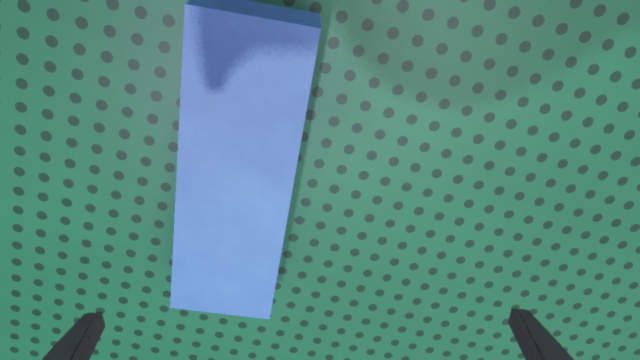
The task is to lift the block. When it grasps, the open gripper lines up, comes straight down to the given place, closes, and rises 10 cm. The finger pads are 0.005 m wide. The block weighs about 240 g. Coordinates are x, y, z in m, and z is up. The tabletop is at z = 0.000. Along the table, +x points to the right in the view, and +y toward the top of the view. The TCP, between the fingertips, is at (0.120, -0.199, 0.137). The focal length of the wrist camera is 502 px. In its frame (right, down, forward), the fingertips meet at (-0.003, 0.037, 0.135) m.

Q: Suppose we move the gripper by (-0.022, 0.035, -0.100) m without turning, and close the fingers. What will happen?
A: The fingers miss it, and close on air.
